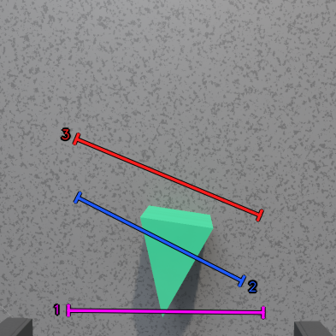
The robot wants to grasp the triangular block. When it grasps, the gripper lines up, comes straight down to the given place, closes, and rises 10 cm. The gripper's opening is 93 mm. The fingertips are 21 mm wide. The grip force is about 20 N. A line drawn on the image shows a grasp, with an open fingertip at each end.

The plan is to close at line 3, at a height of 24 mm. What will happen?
The fingers miss it, and close on air.
